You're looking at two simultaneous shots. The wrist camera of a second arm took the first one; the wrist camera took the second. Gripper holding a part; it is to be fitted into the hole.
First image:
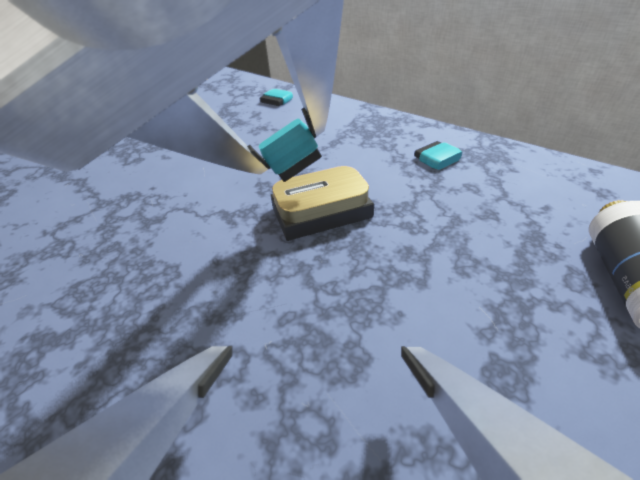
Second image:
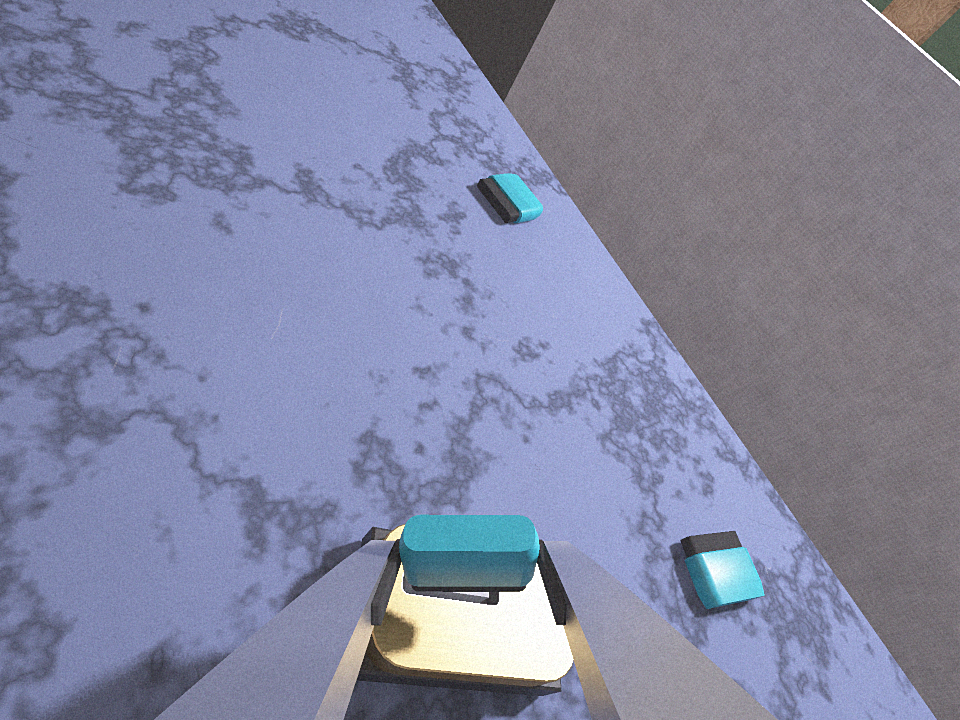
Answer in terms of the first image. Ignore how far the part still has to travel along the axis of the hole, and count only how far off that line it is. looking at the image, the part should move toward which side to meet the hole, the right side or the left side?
the right side

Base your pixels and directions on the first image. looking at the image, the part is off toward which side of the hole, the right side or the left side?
the left side

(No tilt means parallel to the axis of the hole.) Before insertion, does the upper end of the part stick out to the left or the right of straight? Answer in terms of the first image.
left

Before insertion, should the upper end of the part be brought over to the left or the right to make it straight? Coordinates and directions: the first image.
right

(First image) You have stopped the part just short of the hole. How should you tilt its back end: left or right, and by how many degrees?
Right, 24°

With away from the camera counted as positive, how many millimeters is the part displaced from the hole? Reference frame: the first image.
-3.6 mm

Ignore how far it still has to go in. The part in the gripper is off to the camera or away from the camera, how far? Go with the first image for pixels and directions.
To the camera, 3.6 mm.

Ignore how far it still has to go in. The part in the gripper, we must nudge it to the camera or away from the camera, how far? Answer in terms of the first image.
Away from the camera, 3.6 mm.
